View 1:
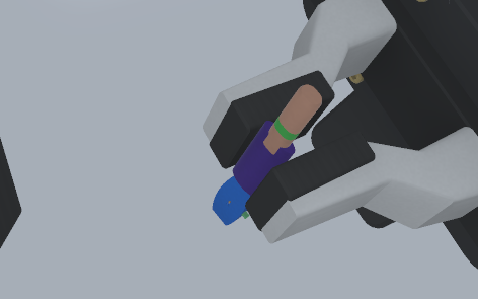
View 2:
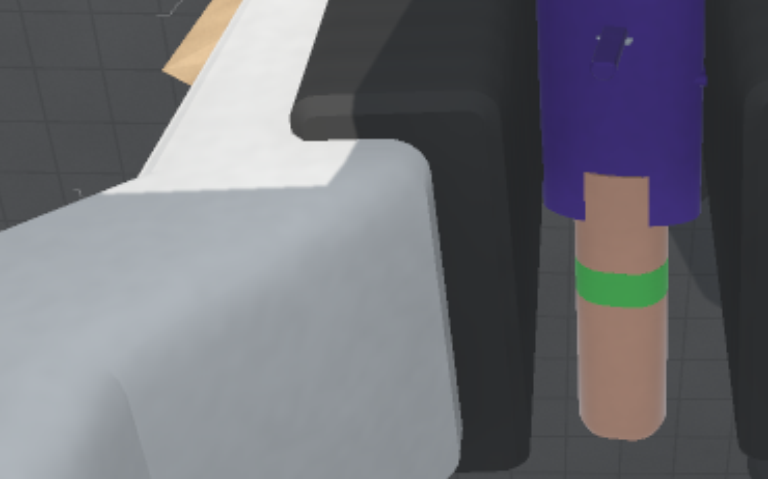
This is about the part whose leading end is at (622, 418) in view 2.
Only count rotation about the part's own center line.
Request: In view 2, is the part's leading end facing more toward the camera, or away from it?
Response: Away
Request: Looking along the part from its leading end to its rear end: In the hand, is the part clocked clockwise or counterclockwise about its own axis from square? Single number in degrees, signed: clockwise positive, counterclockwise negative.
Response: -9
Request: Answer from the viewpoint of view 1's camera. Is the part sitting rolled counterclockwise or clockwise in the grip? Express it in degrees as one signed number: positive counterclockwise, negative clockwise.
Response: 9
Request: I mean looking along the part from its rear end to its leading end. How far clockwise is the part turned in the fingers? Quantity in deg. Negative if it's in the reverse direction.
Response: 9
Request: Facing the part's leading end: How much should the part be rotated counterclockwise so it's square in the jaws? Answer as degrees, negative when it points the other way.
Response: -9
